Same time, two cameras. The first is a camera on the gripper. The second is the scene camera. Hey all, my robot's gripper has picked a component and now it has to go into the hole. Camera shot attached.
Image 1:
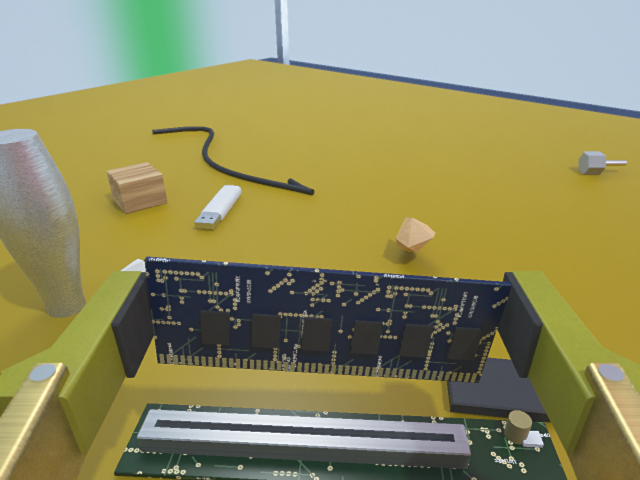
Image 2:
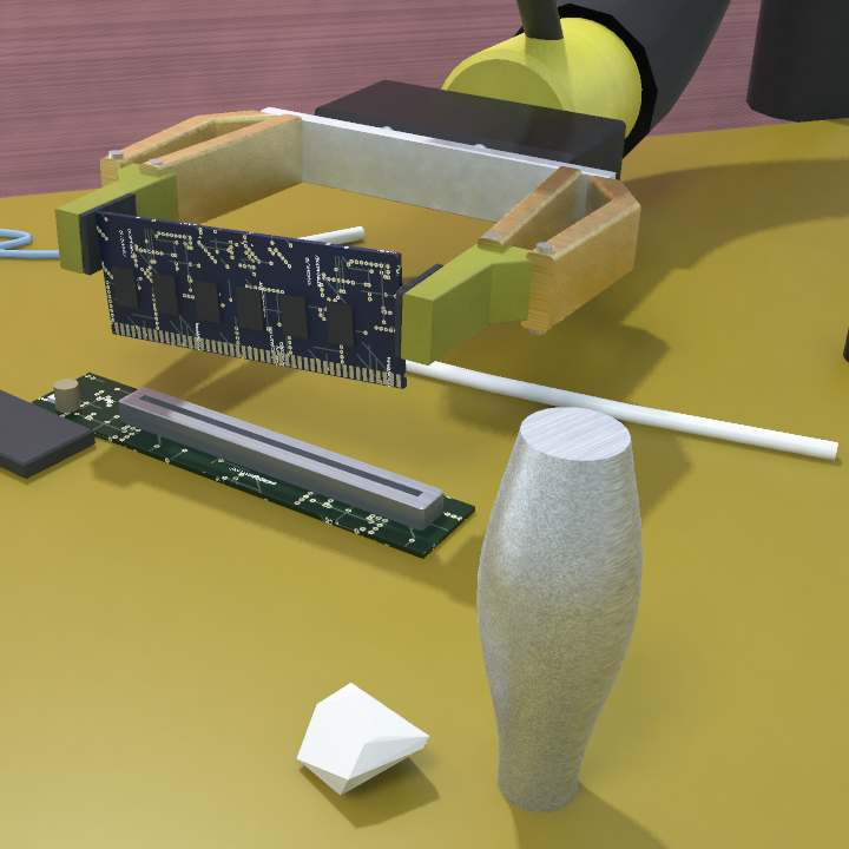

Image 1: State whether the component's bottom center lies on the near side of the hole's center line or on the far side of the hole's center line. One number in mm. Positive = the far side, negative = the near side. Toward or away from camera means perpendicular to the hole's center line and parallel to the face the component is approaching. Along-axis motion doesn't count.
+0.7
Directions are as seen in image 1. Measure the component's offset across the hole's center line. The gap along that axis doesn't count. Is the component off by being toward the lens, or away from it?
Away from the lens, 0.7 mm.
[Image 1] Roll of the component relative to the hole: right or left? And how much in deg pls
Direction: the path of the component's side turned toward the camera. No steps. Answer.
right, 3°
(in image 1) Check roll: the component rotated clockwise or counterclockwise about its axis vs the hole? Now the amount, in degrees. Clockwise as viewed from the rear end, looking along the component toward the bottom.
counterclockwise, 3°
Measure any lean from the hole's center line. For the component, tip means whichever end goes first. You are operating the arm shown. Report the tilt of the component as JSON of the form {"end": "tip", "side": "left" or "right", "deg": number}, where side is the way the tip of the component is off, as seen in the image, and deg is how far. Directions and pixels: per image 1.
{"end": "tip", "side": "left", "deg": 5}
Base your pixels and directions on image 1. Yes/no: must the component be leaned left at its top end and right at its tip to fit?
yes
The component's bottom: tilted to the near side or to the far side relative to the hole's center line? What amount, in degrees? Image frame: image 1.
0°
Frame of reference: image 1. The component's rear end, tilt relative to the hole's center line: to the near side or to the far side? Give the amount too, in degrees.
0°
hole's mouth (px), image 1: (302, 430)
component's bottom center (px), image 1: (320, 371)
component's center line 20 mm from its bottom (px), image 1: (326, 319)
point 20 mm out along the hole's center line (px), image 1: (300, 386)
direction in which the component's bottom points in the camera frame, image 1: [-0.08, 0.86, 0.51]
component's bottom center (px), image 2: (251, 359)
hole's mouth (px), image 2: (273, 442)
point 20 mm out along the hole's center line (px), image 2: (272, 379)
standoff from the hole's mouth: 24.9 mm
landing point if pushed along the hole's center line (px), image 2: (253, 438)
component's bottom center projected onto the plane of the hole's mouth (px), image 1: (320, 427)
